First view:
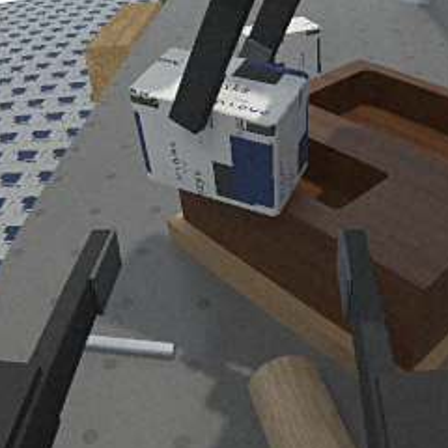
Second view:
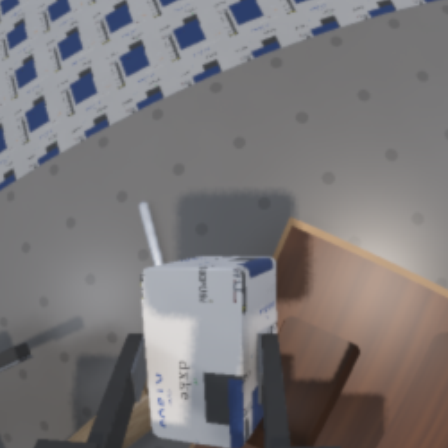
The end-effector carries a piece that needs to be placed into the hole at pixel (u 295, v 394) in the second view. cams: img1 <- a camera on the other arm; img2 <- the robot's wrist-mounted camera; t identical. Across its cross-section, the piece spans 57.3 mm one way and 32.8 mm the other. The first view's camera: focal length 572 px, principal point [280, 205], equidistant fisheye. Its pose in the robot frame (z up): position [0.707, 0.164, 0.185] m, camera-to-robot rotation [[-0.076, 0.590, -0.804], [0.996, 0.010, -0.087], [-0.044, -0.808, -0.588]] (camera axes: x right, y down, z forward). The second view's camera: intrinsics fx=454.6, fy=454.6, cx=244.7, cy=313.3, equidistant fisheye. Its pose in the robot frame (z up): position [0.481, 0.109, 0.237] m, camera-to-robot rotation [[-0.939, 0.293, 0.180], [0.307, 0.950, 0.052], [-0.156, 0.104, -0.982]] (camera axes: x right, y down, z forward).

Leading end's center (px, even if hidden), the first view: [226, 170]
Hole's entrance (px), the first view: [311, 165]
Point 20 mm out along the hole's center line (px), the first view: [311, 123]
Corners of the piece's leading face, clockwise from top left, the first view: [185, 131], [306, 163], [276, 217], [147, 178]
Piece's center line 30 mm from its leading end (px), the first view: [221, 110]
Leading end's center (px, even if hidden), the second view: [236, 329]
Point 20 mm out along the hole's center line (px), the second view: [292, 409]
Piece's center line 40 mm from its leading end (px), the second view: [195, 358]
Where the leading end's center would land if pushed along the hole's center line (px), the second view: [238, 327]
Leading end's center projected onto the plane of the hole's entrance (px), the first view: [228, 183]

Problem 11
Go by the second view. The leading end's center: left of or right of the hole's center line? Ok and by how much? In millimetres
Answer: Left, 23.4 mm

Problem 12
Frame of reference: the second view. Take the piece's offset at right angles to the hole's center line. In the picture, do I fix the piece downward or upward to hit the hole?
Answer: Fix it downward in the picture.

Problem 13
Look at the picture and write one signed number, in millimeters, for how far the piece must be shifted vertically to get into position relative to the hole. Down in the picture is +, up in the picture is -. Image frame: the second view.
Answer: +27.3 mm

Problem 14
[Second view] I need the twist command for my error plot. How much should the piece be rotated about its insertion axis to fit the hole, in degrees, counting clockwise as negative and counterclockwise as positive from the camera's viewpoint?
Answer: -23°

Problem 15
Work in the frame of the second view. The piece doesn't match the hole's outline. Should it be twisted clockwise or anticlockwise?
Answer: clockwise

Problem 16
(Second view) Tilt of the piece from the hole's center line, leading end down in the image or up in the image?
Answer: Up

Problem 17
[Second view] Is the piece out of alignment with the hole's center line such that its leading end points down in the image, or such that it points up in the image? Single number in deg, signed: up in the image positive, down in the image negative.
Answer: 6

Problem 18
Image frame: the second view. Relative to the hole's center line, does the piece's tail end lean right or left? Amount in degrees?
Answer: Left, 9°

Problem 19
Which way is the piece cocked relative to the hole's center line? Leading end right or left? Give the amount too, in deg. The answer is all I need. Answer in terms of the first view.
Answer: Left, 1°

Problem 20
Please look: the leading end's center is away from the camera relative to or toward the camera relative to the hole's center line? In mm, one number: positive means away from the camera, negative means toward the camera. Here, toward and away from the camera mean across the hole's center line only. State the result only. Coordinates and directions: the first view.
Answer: -9.5

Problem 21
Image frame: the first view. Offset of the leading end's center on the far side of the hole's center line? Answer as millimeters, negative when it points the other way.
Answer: -9.5
